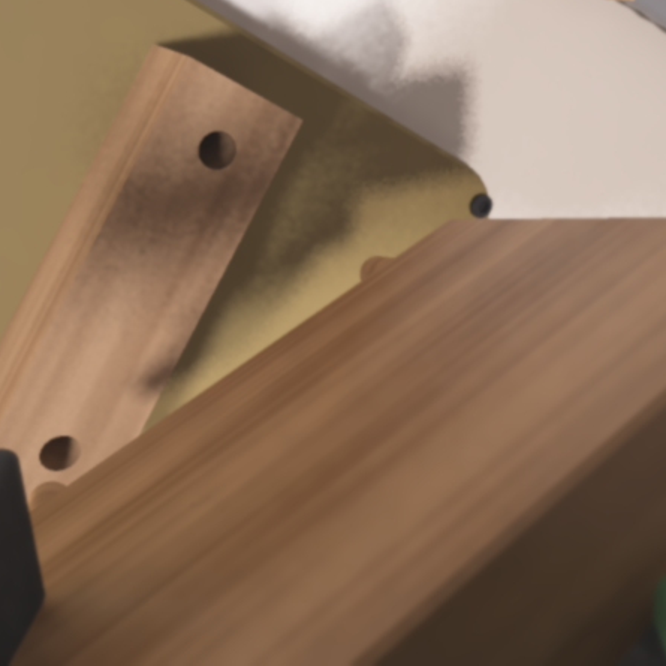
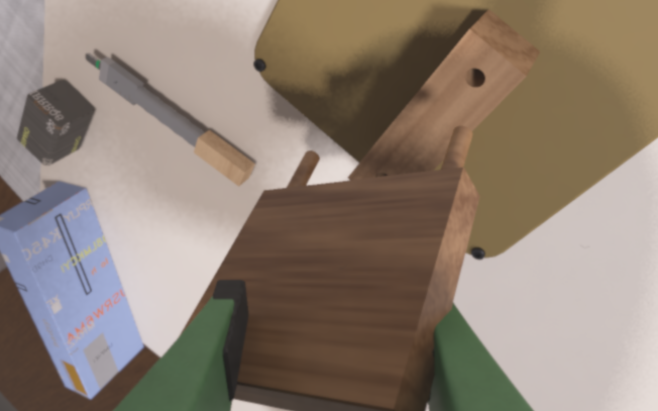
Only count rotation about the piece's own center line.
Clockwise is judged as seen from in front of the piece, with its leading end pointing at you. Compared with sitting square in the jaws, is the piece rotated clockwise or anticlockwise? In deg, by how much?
31° clockwise
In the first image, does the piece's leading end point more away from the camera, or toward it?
away
